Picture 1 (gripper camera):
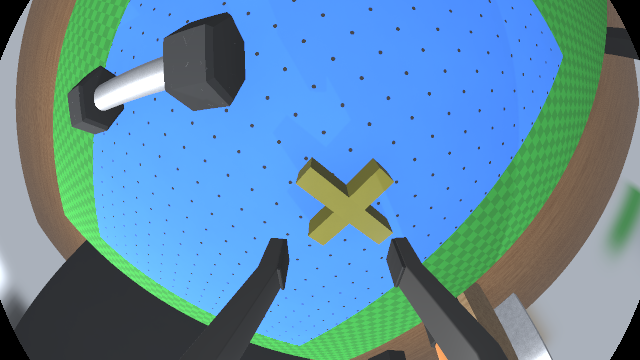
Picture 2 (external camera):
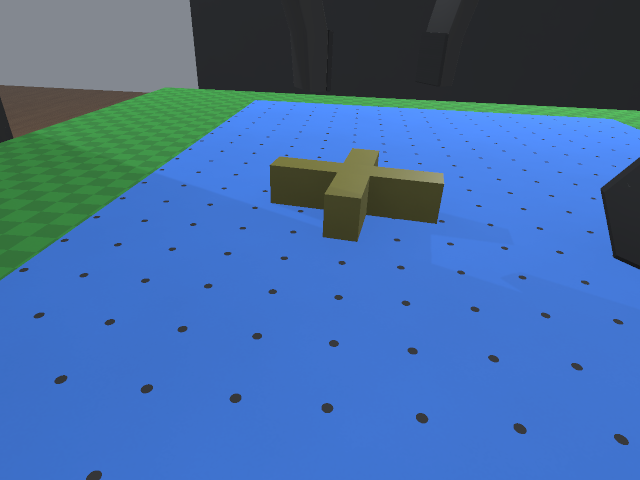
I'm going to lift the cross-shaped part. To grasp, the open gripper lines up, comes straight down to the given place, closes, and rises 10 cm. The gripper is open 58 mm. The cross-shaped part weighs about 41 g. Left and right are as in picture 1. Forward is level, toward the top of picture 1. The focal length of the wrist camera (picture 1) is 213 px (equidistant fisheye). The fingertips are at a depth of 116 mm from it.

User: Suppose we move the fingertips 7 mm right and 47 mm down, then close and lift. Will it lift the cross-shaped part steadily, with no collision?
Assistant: Yes

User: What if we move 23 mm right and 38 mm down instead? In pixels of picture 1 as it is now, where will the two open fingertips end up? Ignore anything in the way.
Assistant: (327, 213) and (404, 212)

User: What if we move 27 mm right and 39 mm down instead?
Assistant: (333, 213) and (409, 212)

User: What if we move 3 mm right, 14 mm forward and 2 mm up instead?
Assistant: (290, 232) and (399, 231)

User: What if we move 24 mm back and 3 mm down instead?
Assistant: (292, 272) and (380, 271)
